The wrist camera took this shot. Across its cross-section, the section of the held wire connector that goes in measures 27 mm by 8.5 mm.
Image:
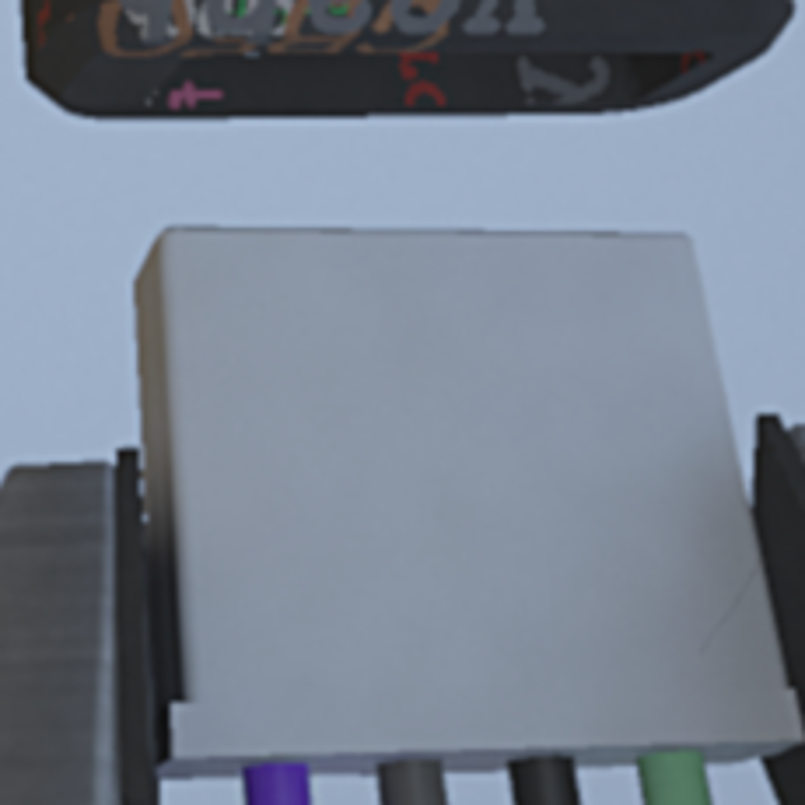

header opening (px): (430, 80)
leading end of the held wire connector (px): (409, 256)
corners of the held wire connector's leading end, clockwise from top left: (159, 223), (698, 230), (633, 285), (129, 280)
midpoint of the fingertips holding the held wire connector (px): (446, 577)
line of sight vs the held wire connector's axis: 72 deg
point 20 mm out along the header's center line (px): (498, 511)
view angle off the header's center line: 75 deg
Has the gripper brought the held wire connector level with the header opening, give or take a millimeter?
no
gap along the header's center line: 7 mm
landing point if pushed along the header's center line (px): (388, 110)
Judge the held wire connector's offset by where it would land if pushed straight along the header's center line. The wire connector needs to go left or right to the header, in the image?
Right
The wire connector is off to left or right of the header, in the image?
Left
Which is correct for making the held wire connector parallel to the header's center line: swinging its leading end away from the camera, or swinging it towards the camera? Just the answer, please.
towards
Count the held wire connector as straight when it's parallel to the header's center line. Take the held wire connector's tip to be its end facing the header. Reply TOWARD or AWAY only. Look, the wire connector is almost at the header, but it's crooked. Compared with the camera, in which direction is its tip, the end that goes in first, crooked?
AWAY
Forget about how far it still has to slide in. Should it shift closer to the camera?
Yes
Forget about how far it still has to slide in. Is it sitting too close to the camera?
No
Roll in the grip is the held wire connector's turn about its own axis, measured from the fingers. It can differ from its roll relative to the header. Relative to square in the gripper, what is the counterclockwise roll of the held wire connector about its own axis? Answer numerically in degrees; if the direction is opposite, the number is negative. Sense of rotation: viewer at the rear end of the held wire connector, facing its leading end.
-11
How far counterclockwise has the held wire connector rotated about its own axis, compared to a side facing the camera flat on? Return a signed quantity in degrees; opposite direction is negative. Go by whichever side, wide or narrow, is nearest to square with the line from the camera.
-19
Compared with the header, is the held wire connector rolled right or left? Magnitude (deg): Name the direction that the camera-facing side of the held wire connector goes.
left, 5 deg
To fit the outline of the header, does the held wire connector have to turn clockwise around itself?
yes
